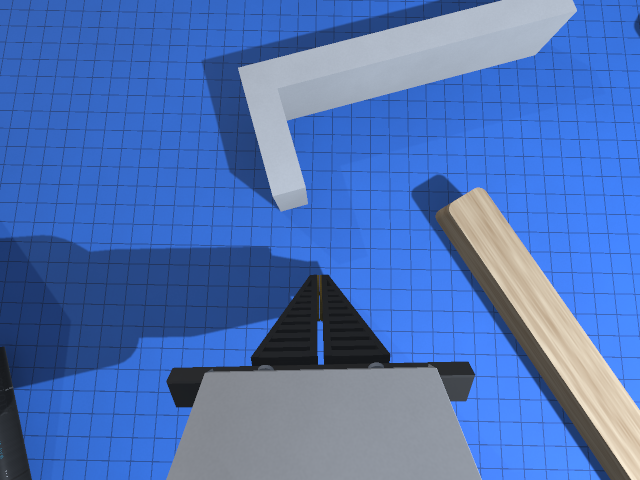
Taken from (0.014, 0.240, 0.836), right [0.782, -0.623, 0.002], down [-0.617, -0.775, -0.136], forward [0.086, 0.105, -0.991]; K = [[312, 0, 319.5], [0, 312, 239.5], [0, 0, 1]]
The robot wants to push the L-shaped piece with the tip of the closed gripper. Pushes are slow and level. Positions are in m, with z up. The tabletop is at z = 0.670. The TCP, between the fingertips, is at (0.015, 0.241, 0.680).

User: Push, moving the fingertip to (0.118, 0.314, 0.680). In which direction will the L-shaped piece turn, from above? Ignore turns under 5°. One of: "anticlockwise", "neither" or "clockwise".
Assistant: neither
